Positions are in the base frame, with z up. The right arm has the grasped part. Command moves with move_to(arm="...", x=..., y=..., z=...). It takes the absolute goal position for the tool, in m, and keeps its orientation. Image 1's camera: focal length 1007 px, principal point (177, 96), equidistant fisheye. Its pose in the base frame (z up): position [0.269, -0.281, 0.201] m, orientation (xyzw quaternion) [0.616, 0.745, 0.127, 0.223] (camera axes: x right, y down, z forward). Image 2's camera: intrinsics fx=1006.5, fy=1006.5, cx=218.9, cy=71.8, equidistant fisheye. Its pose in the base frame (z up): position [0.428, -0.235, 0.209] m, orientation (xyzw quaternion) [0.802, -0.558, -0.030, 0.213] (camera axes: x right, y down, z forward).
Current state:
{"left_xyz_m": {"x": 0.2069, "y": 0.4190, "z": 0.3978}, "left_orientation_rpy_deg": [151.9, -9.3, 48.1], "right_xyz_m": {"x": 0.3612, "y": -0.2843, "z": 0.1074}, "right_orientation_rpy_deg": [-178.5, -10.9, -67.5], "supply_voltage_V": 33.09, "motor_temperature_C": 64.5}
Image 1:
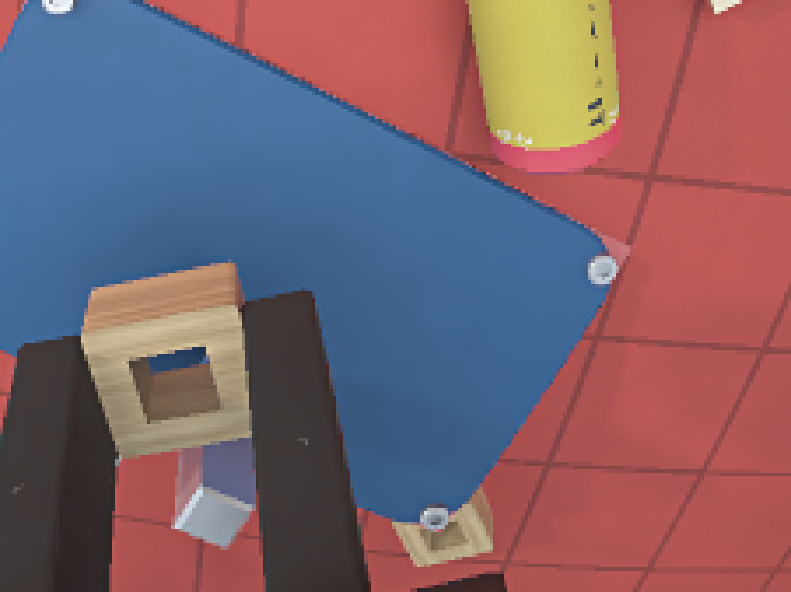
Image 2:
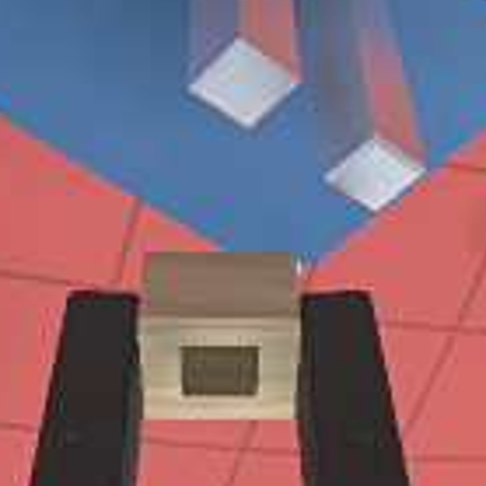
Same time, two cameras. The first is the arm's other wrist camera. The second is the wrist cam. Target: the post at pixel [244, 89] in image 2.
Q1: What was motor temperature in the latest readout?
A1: 64.5 C
